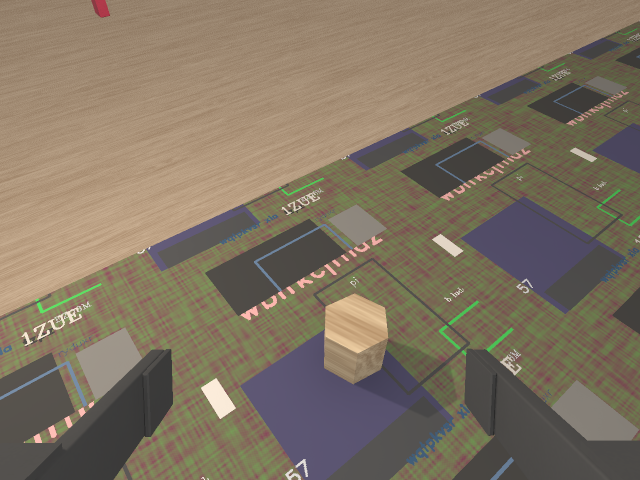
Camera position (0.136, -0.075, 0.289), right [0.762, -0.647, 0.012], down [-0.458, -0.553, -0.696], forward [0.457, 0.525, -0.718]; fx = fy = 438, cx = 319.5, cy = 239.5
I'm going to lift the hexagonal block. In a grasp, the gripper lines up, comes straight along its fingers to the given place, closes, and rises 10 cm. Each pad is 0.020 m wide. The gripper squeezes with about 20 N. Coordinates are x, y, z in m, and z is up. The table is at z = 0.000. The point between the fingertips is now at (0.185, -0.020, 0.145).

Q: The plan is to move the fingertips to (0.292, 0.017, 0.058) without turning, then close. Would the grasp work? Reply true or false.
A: false

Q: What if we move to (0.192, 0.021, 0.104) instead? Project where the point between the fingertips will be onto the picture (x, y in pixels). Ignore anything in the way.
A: (274, 345)

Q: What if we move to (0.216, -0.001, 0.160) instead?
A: (348, 273)

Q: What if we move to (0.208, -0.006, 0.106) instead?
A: (338, 364)

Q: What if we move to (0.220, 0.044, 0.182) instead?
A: (285, 168)

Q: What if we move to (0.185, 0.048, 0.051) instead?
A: (242, 368)

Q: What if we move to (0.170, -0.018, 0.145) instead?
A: (282, 397)

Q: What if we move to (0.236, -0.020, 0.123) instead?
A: (407, 330)

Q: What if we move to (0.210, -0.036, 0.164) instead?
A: (409, 336)
